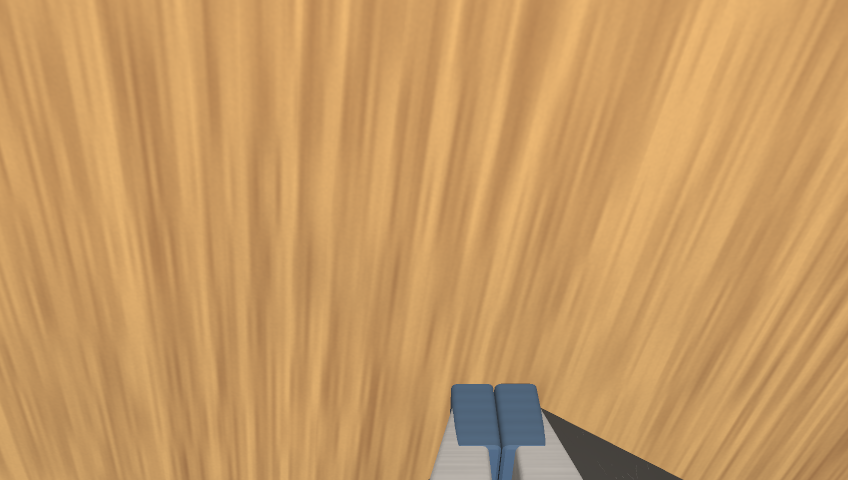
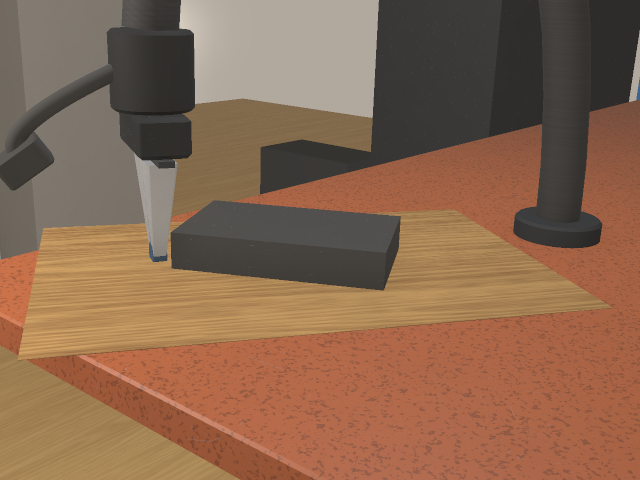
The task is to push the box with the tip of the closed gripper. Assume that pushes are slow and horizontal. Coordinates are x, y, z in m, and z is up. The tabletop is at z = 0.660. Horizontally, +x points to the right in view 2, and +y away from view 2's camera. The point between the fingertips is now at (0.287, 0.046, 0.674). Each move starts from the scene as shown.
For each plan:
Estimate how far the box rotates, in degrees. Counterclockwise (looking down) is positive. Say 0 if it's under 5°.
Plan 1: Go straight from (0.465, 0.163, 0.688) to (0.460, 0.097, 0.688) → -23
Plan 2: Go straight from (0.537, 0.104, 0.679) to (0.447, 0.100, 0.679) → 0
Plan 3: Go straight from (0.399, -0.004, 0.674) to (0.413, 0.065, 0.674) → 10
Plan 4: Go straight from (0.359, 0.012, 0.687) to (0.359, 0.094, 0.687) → -24
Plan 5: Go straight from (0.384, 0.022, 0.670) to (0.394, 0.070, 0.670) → 0
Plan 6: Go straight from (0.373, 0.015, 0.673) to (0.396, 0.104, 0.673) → -14
